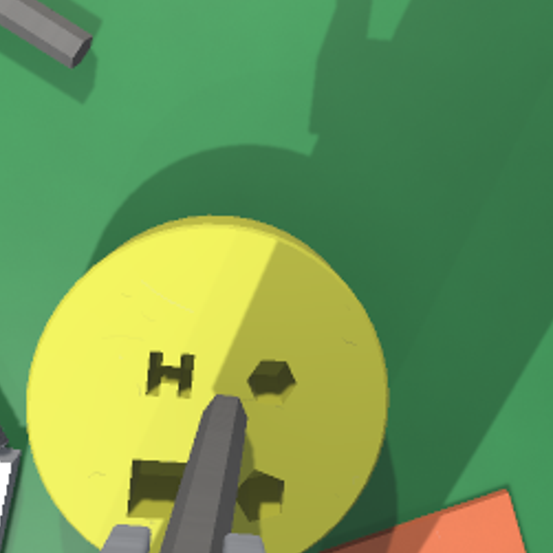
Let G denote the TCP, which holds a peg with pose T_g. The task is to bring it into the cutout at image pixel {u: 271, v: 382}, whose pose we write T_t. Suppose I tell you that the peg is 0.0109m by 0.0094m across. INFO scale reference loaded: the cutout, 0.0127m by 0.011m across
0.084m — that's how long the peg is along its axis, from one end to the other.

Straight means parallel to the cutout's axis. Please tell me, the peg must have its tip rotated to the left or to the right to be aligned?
To the left.

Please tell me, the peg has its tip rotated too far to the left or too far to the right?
Too far to the right.

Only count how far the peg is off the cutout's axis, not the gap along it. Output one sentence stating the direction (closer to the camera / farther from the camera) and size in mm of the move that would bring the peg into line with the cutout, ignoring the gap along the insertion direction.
Move it 5 mm closer to the camera.

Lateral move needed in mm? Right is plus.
12 mm

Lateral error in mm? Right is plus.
-12 mm
